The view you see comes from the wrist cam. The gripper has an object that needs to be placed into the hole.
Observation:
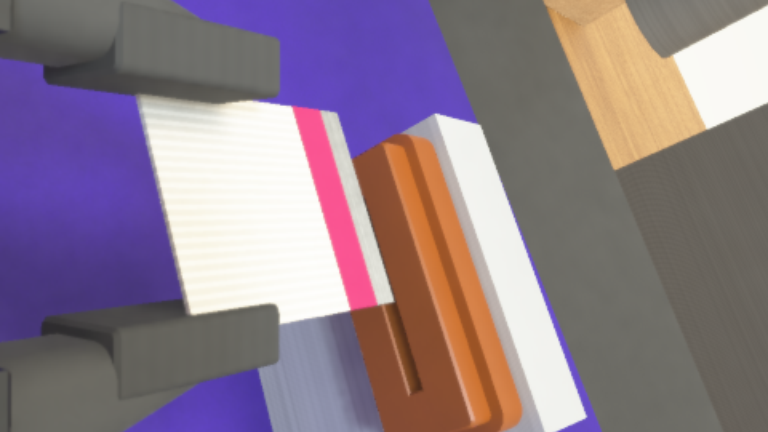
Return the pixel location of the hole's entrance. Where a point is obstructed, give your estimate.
(385,292)
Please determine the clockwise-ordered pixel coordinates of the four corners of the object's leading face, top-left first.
(331,116), (337,113), (393,300), (387,302)
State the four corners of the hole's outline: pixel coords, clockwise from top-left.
(352,203), (363,197), (421,389), (409,393)
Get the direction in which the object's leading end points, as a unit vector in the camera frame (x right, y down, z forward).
[0.62, 0.01, 0.79]
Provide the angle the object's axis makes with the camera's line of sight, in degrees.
37°
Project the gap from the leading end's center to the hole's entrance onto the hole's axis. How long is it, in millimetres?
7.4 mm
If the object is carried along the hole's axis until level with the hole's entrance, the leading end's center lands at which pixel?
(391,207)
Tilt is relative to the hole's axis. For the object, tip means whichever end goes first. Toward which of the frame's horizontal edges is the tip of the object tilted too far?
Toward the top edge
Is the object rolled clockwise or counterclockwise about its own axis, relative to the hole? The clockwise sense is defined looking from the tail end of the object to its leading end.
clockwise
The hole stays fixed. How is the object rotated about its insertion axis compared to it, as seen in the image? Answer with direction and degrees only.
clockwise 2 degrees
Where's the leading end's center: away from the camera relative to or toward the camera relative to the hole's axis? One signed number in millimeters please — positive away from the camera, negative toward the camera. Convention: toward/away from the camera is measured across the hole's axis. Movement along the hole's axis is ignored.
-1.2
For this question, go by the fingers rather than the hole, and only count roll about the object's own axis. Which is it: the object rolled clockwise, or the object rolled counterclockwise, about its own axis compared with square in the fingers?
counterclockwise
